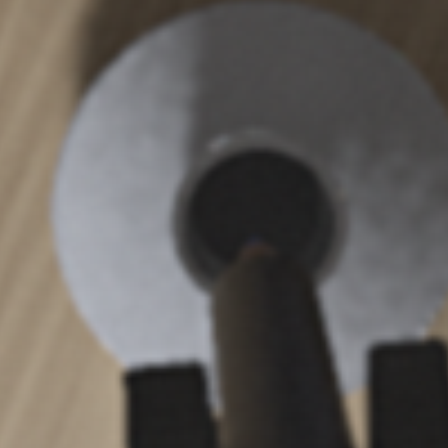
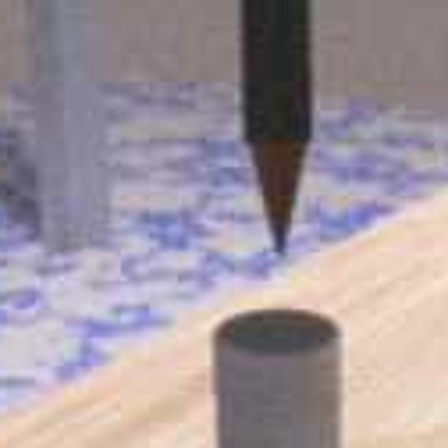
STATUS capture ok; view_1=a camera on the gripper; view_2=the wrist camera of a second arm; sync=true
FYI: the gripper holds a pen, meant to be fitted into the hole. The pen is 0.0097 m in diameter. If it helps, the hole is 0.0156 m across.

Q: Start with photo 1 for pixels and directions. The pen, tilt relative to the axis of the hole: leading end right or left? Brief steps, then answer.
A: Leading end at [255, 242]
30 mm back along its center line: [276, 377]
If it were straight, that would be at [259, 274]
The difference has a component of 16.3 px right
At about 12.88 px/mm, that's 16.3 / 12.88 = 1.3 mm
Its rear end leans asin(1.3 / 30) = 2° that way, so its leading end points left
=> Left
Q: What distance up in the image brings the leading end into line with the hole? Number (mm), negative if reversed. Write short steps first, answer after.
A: Leading end at [255, 242], hole at [259, 224]
Gap along the axis ≈ 10.6 mm
Pushed straight in, it lands at [253, 234]
Its miss has a component of 9.8 px down in the image
Scale that way ≈ 9.83 px/mm
Offset = 9.8 / 9.83 = 1.0 mm
=> 1.0
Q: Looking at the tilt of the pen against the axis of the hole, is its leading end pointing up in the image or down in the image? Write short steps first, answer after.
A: Leading end at [255, 242]
30 mm back along its center line: [276, 377]
If it were straight, that would be at [259, 274]
The difference has a component of 105.3 px down in the image
At about 12.77 px/mm, that's 105.3 / 12.77 = 8.2 mm
Its rear end leans asin(8.2 / 30) = 16° that way, so its leading end points up in the image
=> Up
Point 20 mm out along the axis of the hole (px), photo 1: [263, 240]
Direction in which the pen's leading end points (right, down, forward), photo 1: [-0.11, -0.44, 0.89]
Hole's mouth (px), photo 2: [276, 331]
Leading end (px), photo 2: [280, 257]
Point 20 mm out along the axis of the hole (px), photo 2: [273, 193]
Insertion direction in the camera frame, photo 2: [0.02, 0.93, 0.38]
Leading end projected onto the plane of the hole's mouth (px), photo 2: [281, 328]
